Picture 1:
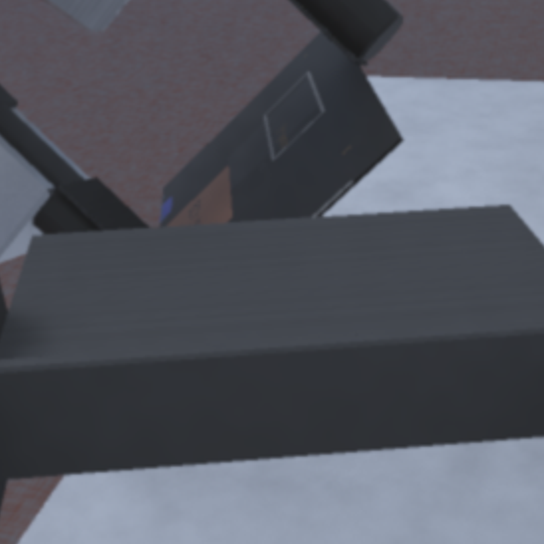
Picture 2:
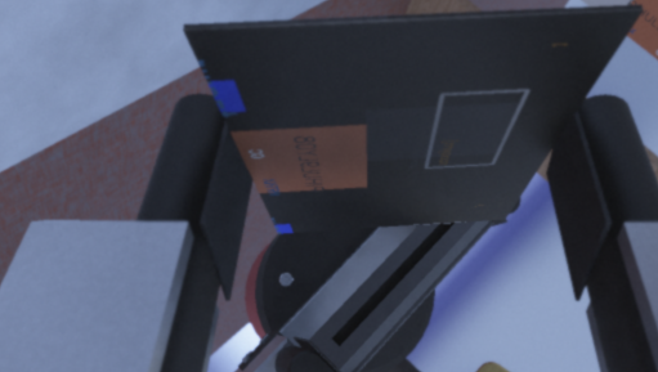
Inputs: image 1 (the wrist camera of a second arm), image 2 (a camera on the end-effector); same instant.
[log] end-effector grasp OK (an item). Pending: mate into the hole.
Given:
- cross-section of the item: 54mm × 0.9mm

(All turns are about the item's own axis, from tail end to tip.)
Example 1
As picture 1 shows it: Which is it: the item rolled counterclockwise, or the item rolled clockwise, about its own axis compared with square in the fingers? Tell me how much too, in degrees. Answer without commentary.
clockwise, 4 deg

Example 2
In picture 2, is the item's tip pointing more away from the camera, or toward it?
away

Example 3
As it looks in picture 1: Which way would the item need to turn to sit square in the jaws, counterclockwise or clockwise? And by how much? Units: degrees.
counterclockwise, 4 deg
